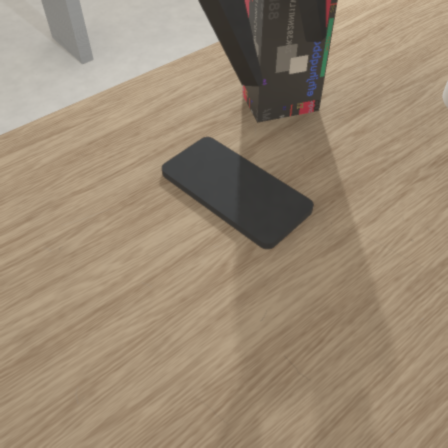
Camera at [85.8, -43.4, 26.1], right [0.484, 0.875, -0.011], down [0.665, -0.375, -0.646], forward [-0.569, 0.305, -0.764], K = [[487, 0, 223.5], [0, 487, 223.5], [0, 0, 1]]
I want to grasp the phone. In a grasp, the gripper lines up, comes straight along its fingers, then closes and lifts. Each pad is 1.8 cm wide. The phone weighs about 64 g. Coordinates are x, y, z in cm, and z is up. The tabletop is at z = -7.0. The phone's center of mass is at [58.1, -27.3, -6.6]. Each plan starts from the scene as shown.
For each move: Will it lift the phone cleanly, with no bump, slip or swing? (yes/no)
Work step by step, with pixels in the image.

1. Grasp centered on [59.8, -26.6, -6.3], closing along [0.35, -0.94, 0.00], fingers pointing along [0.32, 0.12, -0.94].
Open fingertips: [221, 221] and [277, 170]
Their height above the table: 0.7 cm
Way in: clear.
The fingers overlap it by 0.5 cm from their tips.
Width at the pads: 6.7 cm
Once gripped, the pads press on it about 5° from head-on.
Weight: about 64 g
Center of mass: [234, 187]
The pads can hold that.
Answer: yes

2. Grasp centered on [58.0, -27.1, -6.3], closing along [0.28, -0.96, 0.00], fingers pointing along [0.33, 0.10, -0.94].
Open fingertips: [203, 208] and [265, 162]
Their height above the table: 0.7 cm
Way in: clear.
The fingers overlap it by 0.4 cm from their tips.
Width at the pads: 6.7 cm
Once gripped, the pads press on it head-on.
Weight: about 64 g
Center of mass: [234, 187]
The pads can hold that.
Answer: yes
